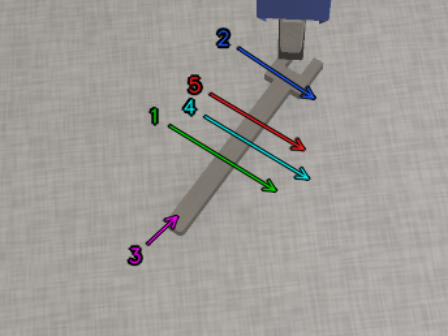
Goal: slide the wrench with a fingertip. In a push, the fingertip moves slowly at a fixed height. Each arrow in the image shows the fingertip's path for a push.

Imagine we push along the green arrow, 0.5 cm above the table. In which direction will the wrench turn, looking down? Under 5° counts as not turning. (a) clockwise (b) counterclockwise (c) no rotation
b
